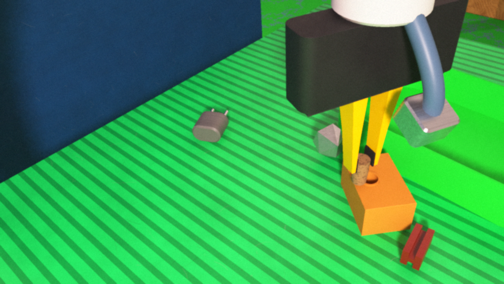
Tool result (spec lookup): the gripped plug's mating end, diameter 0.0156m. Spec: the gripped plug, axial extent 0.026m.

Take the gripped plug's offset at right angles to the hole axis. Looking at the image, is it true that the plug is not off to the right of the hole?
Yes
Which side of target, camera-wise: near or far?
Near.
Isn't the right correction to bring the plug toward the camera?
No
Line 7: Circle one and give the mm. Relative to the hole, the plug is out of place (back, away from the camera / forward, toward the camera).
Forward, toward the camera, 7.2 mm
